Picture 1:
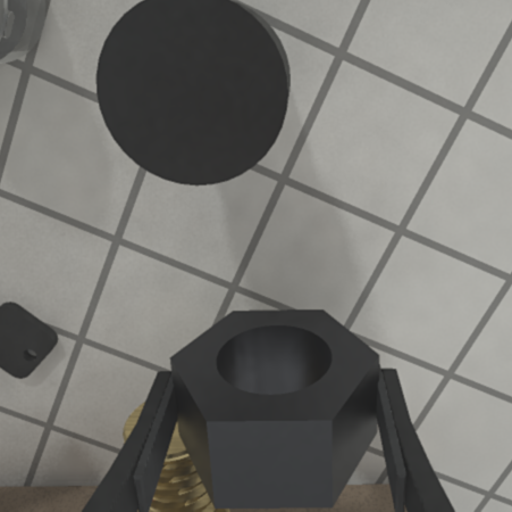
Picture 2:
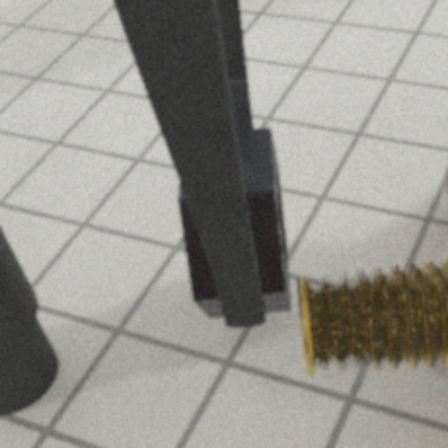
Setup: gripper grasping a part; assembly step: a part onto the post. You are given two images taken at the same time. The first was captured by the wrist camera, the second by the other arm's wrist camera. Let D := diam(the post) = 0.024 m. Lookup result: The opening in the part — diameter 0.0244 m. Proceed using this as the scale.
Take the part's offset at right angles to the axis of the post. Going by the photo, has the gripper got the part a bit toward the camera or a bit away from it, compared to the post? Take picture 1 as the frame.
A bit toward the camera, 12.7 mm.
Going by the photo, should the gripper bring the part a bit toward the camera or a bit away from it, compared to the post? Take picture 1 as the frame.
A bit away from the camera, 12.7 mm.
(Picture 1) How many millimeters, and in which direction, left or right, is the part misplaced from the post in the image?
23.7 mm, right
